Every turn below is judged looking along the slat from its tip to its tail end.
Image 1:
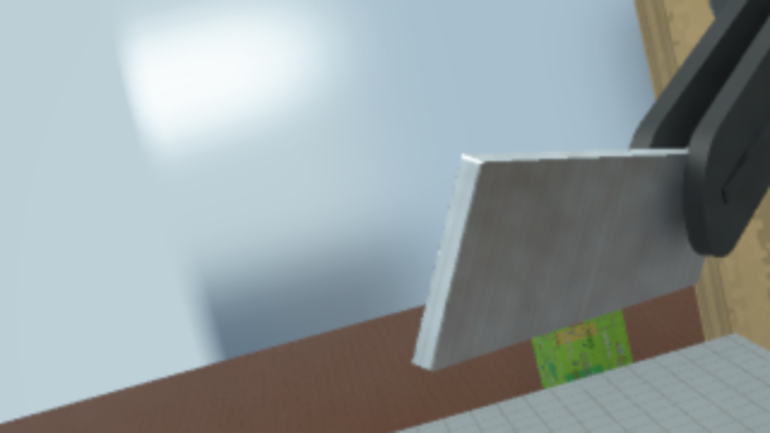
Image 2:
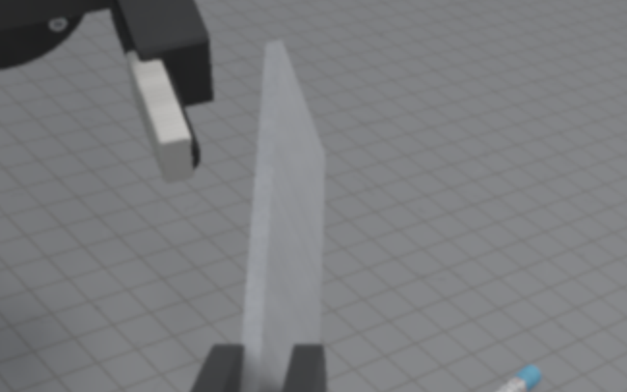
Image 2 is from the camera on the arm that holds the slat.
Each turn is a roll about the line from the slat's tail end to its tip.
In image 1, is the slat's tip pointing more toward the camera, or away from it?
Toward
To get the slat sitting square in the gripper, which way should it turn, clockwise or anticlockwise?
Anticlockwise
